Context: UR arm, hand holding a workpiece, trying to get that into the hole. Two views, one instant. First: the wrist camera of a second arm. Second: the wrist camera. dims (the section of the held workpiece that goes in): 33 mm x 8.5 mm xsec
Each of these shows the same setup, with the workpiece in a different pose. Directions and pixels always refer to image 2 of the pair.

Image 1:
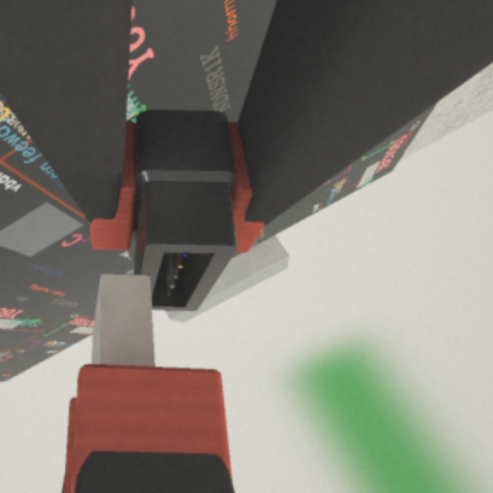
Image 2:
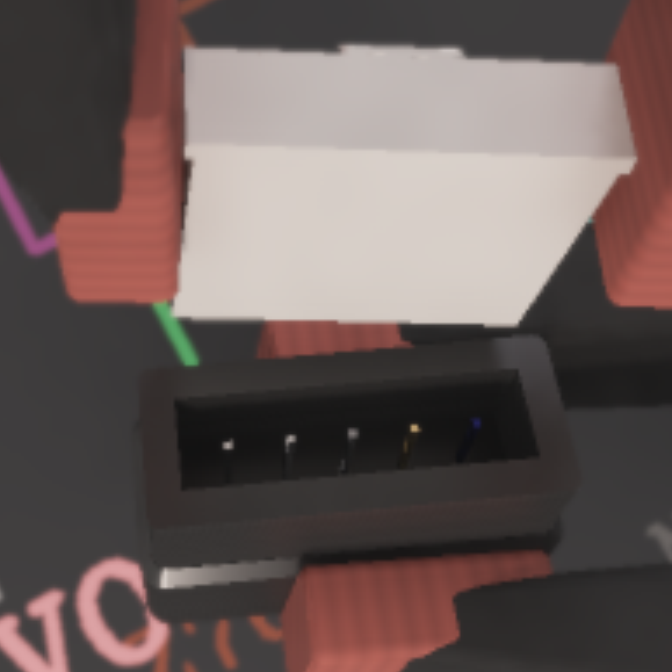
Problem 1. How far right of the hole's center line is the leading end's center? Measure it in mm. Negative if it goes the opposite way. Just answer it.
-3.9
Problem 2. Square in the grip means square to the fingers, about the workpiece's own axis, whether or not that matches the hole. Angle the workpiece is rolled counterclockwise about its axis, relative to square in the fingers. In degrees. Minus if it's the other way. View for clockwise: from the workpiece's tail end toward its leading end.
2
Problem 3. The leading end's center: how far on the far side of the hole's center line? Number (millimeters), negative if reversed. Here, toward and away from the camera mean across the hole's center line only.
11.9
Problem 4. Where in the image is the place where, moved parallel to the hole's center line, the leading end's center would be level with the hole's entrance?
(337, 309)

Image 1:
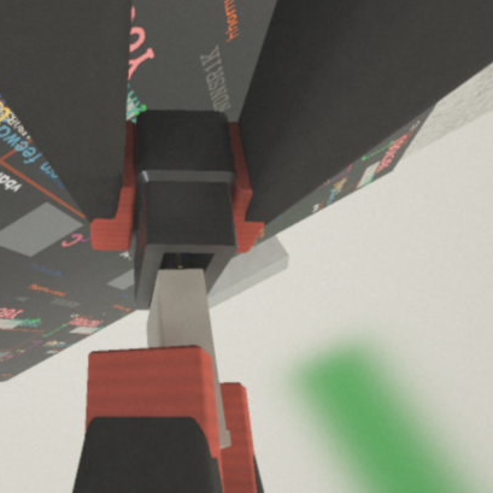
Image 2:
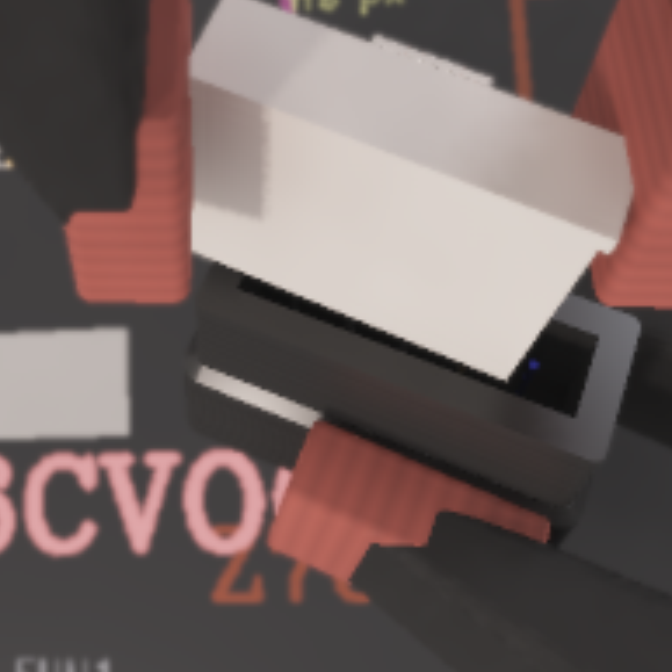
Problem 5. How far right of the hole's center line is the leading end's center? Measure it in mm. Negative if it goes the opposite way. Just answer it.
-6.5
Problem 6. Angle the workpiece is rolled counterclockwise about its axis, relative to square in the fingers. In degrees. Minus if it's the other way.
-23
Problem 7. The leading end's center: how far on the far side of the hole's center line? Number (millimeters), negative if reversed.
1.4
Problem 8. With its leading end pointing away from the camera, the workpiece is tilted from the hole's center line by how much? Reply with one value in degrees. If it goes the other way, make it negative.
2
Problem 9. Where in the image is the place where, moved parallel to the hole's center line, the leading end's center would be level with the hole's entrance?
(353, 283)

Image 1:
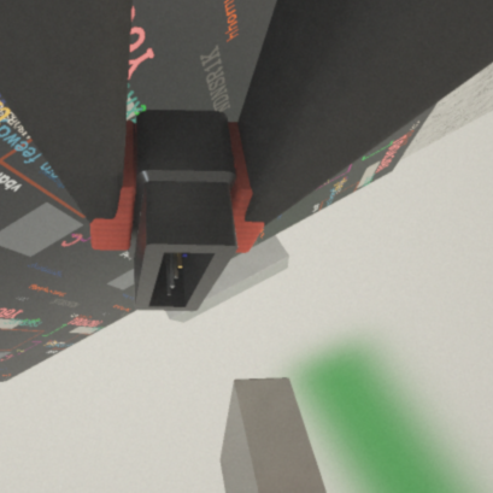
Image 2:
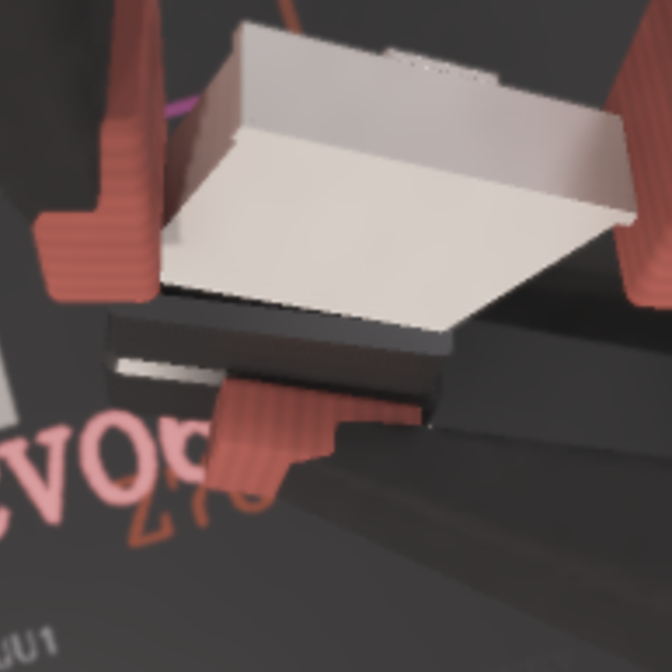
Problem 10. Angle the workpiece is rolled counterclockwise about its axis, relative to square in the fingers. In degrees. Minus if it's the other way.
-1
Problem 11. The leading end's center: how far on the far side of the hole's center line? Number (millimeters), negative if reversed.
-11.8
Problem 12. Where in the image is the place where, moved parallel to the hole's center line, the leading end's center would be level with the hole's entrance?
(270, 366)

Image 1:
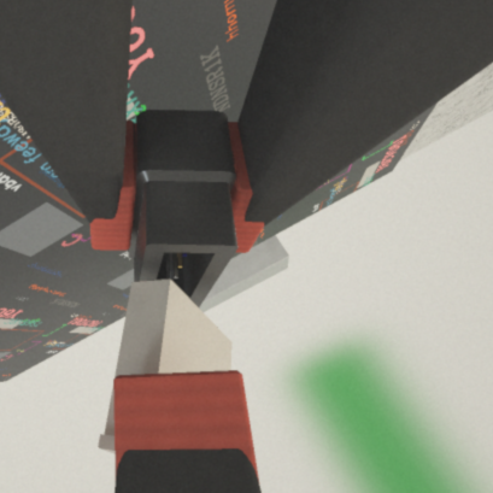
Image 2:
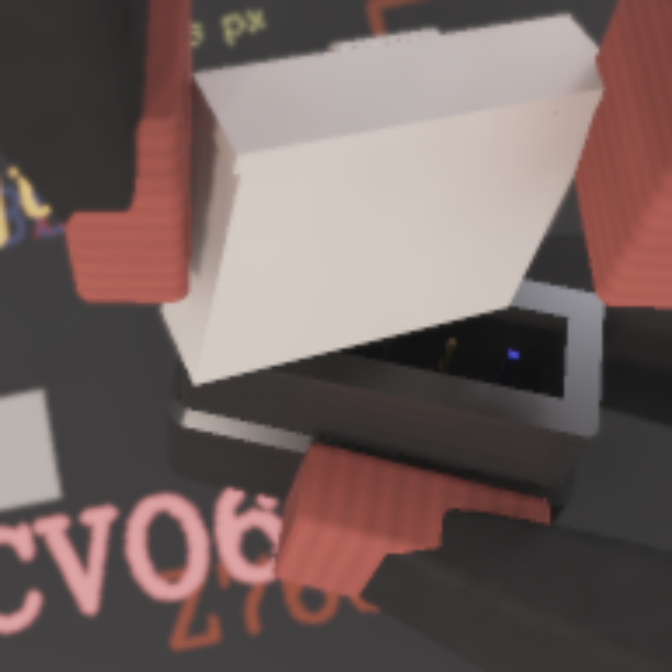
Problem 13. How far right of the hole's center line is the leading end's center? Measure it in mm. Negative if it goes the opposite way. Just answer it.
-5.5
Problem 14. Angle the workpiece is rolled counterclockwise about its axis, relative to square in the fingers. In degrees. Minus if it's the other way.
22
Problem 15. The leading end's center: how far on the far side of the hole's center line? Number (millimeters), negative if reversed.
-3.1
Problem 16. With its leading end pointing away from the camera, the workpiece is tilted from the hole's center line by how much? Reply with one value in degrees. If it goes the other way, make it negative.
-10
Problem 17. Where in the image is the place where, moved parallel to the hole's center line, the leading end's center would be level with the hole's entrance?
(333, 333)

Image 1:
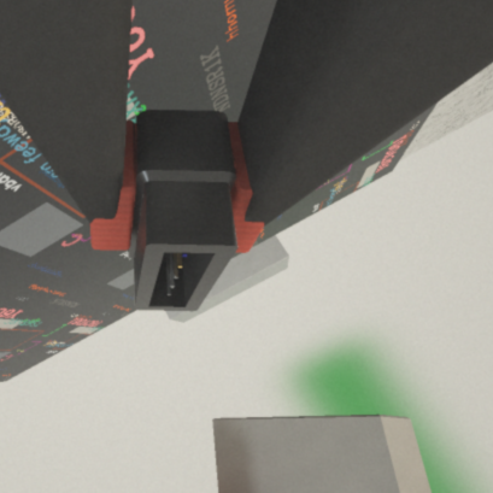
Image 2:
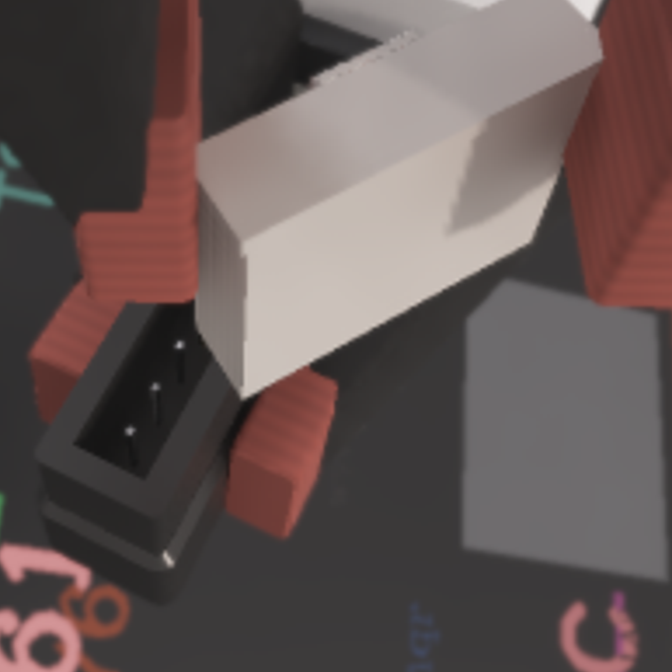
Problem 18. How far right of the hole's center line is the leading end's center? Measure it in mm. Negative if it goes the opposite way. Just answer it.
19.2
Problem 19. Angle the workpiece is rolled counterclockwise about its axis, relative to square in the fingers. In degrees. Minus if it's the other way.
31
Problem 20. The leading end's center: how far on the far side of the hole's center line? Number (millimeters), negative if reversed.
-4.8
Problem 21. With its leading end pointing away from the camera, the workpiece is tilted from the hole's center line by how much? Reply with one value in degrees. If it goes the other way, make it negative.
1
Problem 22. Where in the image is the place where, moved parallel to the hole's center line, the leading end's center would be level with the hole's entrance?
(342, 392)

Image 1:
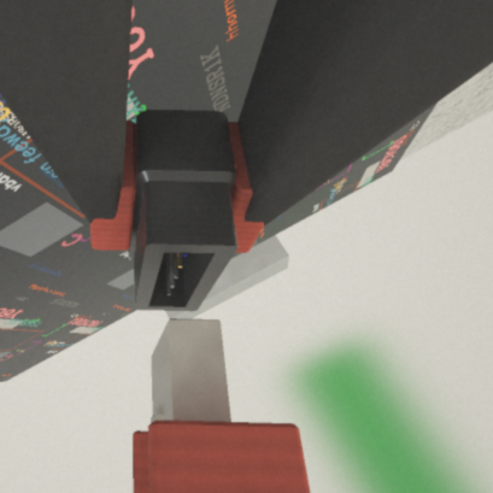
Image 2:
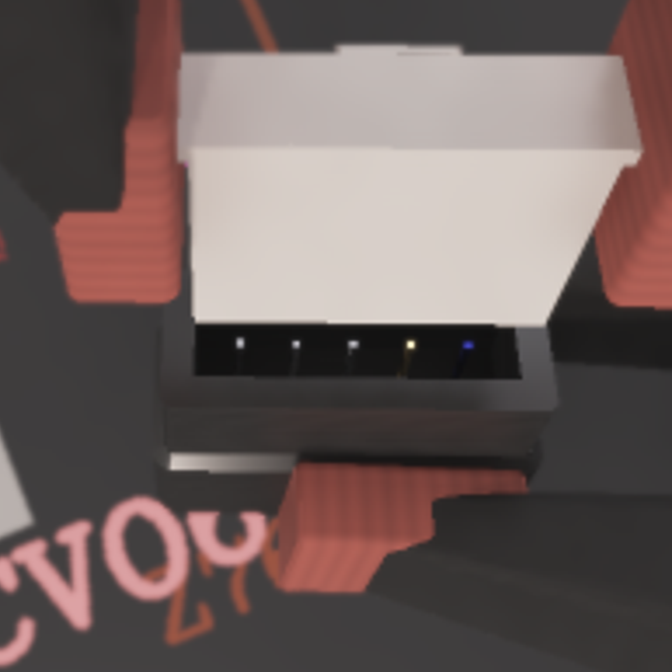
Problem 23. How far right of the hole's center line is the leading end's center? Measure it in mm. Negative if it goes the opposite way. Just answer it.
0.0
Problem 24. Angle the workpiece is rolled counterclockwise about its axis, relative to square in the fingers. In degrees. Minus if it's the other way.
0
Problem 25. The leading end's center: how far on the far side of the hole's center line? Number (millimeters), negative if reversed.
0.0
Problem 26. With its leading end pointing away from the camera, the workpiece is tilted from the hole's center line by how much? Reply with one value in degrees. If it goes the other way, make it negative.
0
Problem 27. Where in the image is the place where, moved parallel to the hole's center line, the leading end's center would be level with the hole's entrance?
(354, 337)
